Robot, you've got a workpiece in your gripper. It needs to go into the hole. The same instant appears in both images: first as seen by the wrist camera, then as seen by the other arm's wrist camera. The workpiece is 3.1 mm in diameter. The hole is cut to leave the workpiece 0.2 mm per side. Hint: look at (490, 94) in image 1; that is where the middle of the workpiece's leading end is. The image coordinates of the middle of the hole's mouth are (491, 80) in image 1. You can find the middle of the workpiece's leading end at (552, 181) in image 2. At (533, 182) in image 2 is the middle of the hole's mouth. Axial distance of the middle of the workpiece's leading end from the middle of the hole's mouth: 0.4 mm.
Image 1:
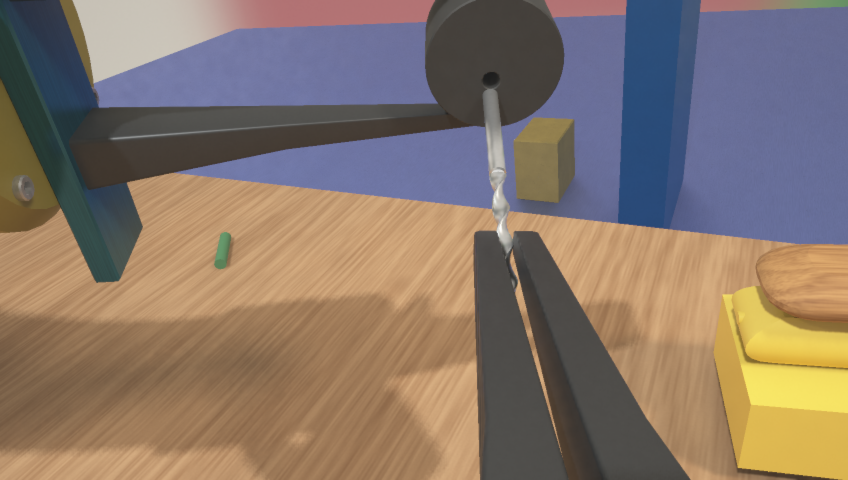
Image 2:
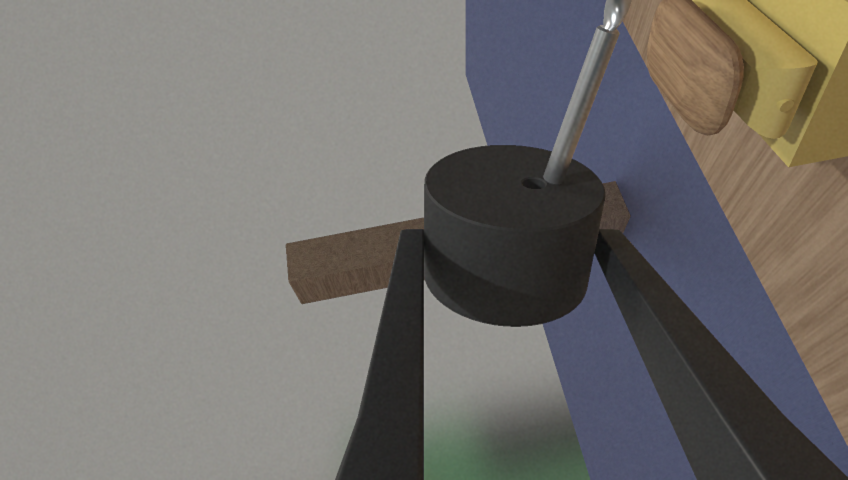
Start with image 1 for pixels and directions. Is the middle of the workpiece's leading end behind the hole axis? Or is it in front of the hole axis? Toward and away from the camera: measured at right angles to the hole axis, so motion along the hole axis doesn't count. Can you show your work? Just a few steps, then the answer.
Image 1: leading end at (490, 94), hole at (491, 80)
Image 2: leading end at (552, 181), hole at (533, 182)
Let g be the gap along the axis, d the offset away from image 1's camera, and s the offset to the right in image 1
s ≈ -0.8 mm
In image 1 it looks 2.6 mm out along the axis: 0.42 g + 0.91 d + 0.01 s = 2.6
In image 2 it looks 0.6 mm out along the axis: 0.89 g + 0.2 d + 0.42 s = 0.6
Solving: g = 0.5 mm, d = 2.7 mm
So: Behind
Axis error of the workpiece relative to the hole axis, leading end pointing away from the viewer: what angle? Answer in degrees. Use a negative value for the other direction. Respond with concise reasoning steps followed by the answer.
Leading end at (490, 94)
30 mm back along its center line: (500, 202)
If it were straight, that would be at (505, 175)
The difference has a component of 28.1 px away from the viewer
At about 4.89 px/mm, that's 28.1 / 4.89 = 5.7 mm
Its rear end leans asin(5.7 / 30) = 11° that way, so its leading end points toward the viewer
So: -11
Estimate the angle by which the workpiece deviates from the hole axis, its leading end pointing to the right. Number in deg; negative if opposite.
3
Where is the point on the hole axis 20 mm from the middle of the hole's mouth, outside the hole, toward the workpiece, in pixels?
(500, 129)
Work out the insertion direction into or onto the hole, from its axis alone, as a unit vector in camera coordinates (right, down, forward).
[0.00, -0.63, 0.77]
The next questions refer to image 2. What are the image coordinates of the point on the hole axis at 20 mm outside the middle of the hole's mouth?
(549, 50)
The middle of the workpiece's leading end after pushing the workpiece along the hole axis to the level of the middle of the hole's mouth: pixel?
(552, 183)
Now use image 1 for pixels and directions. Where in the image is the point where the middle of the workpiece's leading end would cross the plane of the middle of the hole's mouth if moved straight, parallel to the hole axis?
(489, 93)
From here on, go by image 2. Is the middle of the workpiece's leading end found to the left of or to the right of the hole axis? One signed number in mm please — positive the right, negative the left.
2.7
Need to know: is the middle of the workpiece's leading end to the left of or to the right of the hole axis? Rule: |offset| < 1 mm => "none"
Right
